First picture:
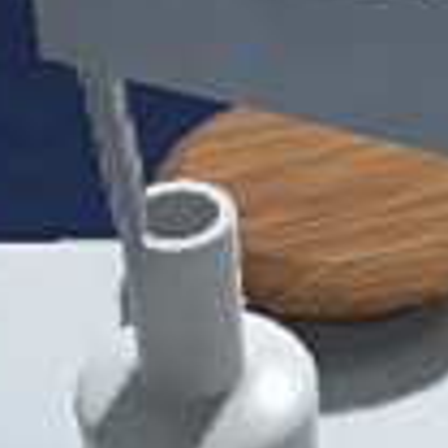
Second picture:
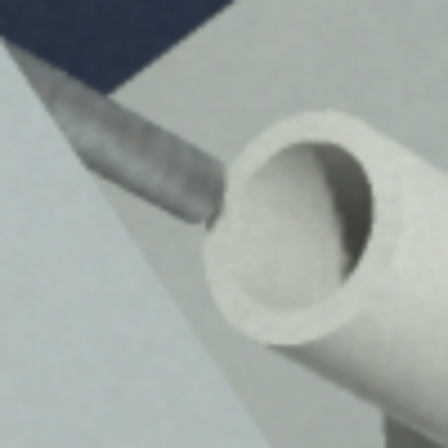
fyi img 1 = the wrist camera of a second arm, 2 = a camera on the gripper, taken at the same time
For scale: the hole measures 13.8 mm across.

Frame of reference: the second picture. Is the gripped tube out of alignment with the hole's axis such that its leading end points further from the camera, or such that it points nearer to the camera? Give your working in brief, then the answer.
If it were straight, the gripped tube would be seen about 50° from end-on
It's seen about 55° from end-on
Its rear end leans 55 - 50 = 5° further from the camera, so its leading end points nearer to the camera
=> Nearer
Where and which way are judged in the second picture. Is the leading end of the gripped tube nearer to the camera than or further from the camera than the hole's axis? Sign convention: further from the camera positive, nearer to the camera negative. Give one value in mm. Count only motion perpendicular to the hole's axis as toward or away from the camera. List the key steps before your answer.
The second picture: leading end at (201, 190), hole at (297, 223)
The first picture: leading end at (135, 225), hole at (176, 214)
Let g be the gap along the axis, d the offset away from the second picture's camera, and s the offset downward in the second picture
s ≈ 1.6 mm
In the second picture it looks 7.3 mm out along the axis: 0.73 g + 0.69 d - 0.01 s = 7.3
In the first picture it looks -1.1 mm out along the axis: 0.82 g - 0.26 d - 0.51 s = -1.1
Solving: g = 2.3 mm, d = 8.2 mm
=> +8.2
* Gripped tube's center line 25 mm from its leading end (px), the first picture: (104, 90)
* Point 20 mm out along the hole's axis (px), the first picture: (164, 104)
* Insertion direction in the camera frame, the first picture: [0.01, 0.76, 0.65]
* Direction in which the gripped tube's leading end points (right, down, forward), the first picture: [0.07, 0.71, 0.70]
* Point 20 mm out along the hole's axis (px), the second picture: (106, 109)
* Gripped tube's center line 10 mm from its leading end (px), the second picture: (104, 136)
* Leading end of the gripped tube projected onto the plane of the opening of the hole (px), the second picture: (221, 202)
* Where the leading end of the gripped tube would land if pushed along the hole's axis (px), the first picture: (136, 238)
